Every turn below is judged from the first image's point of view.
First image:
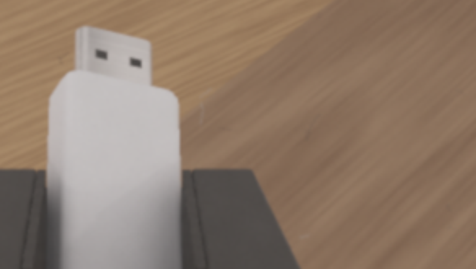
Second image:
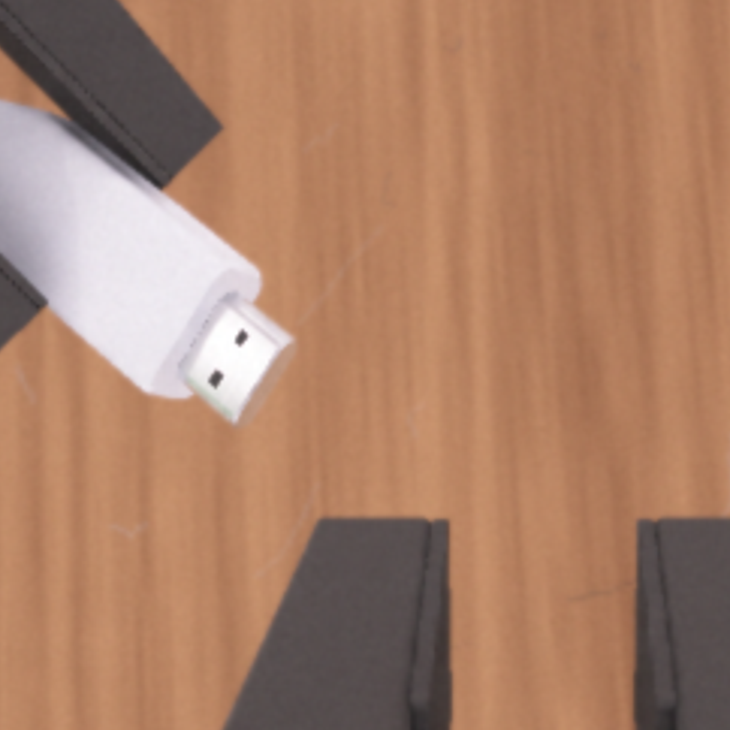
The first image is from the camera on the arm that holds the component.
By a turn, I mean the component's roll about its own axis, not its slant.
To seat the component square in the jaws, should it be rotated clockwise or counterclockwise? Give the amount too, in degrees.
counterclockwise, 22°
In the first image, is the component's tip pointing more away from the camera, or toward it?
away
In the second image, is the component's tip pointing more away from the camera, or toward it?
toward
